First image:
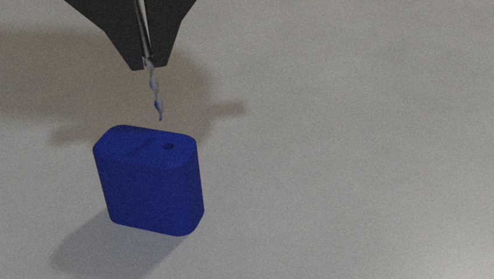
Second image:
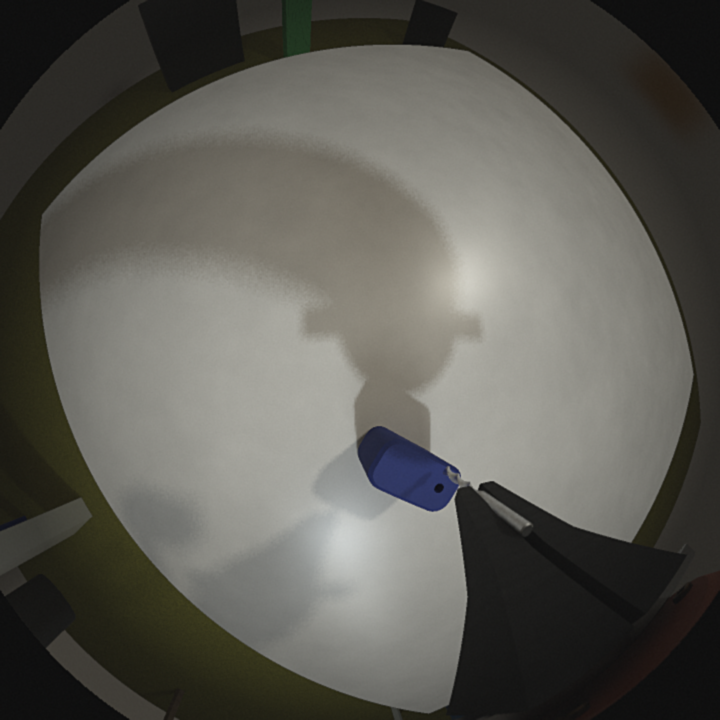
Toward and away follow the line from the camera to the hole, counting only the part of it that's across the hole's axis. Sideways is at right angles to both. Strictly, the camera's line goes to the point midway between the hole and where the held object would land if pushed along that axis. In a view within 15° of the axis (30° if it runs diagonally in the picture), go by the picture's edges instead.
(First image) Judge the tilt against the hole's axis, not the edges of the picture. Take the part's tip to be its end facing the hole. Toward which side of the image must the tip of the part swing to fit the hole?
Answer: Left

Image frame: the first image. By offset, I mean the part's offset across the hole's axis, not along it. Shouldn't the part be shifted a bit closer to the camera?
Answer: Yes

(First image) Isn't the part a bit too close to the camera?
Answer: No

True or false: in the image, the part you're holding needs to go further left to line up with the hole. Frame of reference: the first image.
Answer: False
